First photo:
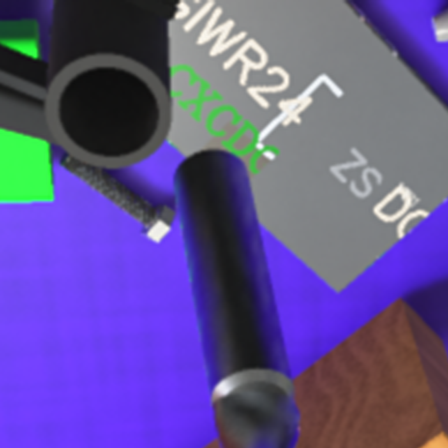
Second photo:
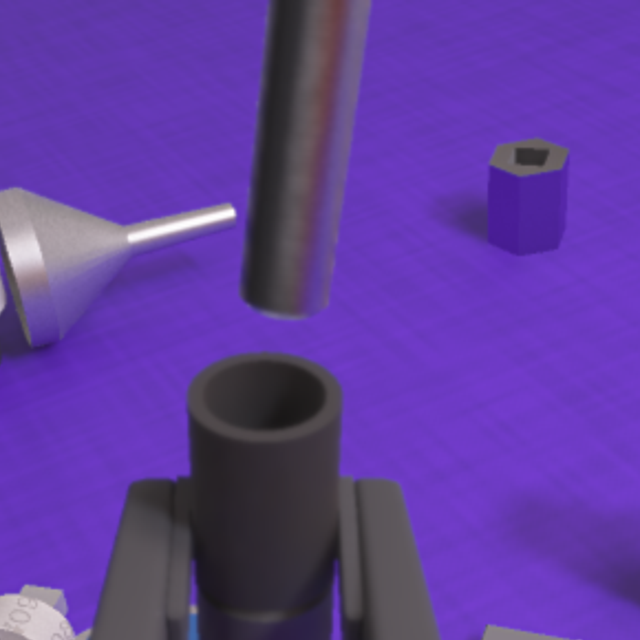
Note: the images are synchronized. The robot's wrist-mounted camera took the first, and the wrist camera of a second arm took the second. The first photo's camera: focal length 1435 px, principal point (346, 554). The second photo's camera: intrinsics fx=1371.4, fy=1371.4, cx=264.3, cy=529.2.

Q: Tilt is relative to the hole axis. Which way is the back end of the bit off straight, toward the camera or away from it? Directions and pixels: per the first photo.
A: Away from the camera, by 9°.

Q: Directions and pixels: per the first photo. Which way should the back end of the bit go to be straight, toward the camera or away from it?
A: Toward the camera, by 9°.

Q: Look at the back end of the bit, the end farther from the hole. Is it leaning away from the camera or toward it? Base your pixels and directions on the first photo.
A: Away

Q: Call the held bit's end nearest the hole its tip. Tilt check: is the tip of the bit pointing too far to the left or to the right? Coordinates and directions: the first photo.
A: left

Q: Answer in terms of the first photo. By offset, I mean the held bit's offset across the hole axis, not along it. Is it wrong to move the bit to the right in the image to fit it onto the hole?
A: Yes

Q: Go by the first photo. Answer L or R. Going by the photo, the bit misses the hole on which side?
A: R

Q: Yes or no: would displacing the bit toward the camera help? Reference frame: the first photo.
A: Yes

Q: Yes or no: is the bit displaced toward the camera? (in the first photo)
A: No

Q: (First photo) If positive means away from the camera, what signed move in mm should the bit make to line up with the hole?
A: -8 mm
